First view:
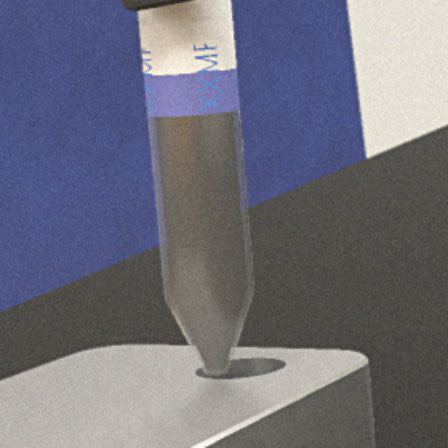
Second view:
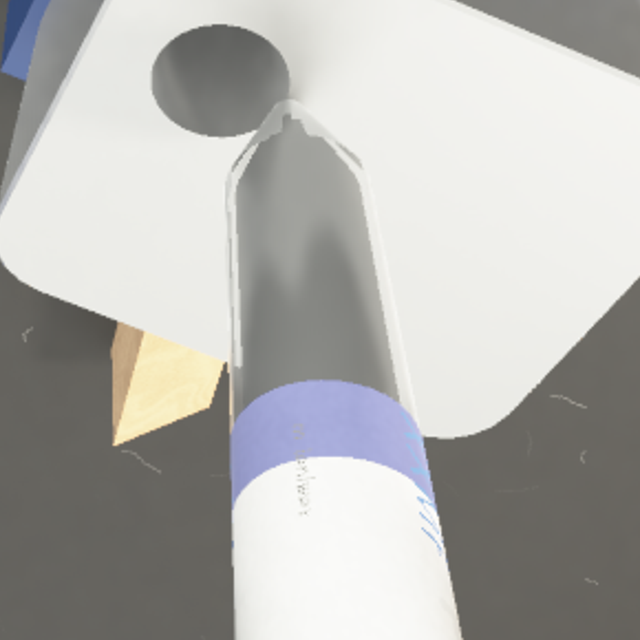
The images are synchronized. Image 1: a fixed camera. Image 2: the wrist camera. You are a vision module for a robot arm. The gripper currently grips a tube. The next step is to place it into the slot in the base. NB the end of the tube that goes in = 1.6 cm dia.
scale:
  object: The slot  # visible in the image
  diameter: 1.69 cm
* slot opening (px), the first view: [240, 368]
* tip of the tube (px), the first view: [216, 372]
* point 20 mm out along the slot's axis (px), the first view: [230, 261]
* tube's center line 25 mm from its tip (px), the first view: [204, 235]
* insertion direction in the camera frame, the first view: [0.07, 0.99, 0.15]
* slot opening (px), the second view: [219, 82]
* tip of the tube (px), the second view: [288, 113]
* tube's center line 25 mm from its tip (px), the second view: [305, 261]
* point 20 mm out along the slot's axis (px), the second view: [221, 193]
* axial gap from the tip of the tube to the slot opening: 1.4 mm
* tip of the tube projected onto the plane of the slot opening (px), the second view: [287, 106]
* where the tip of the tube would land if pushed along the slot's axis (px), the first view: [217, 379]

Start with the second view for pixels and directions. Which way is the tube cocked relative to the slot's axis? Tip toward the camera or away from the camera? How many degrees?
0°

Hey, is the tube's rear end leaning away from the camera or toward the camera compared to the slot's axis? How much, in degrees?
0°

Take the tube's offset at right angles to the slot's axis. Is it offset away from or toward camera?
Away

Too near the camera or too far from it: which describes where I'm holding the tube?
Too far from it.

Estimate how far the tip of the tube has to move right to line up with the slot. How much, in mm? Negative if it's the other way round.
-8.1
